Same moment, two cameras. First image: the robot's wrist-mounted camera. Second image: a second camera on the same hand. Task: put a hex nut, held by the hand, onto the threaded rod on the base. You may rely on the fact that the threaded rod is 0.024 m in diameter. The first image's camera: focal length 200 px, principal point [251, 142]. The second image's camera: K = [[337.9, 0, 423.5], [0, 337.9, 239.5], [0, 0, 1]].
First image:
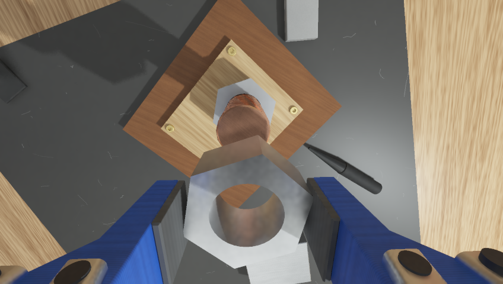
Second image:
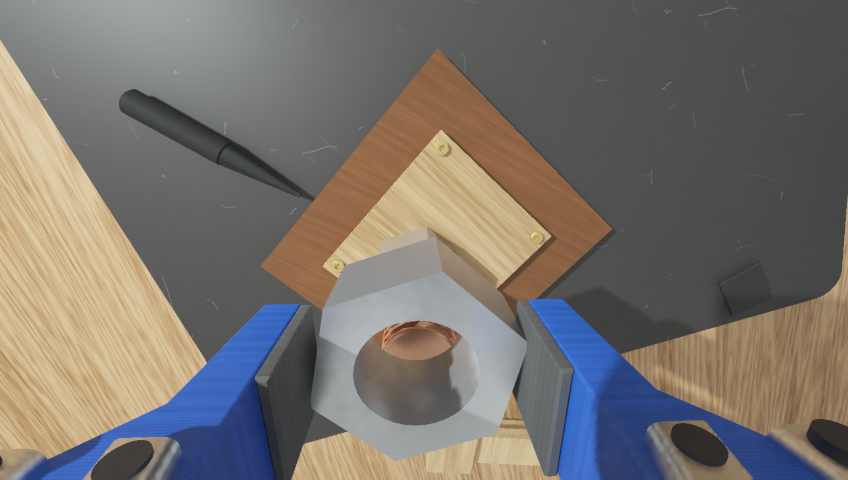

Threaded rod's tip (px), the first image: [243, 132]
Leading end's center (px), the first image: [246, 184]
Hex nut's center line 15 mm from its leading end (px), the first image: [246, 206]
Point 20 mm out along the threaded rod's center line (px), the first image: [243, 148]
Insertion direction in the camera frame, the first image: [-0.03, -0.31, 0.95]
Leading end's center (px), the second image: [415, 319]
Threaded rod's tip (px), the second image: [419, 363]
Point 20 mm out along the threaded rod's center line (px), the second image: [421, 419]
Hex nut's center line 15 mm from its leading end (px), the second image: [416, 358]
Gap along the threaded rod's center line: 9 mm
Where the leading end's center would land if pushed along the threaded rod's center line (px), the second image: [415, 302]
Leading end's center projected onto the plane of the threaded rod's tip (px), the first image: [246, 174]

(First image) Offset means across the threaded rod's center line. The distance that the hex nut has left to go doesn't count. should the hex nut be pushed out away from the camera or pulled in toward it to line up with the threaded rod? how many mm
pulled in toward the camera, 20 mm

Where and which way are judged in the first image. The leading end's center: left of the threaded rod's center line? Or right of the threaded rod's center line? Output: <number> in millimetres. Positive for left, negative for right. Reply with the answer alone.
-1

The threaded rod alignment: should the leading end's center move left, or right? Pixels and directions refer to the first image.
Left

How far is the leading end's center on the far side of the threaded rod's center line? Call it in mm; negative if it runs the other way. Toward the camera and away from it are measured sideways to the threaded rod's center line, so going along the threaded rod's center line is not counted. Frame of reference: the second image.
-20
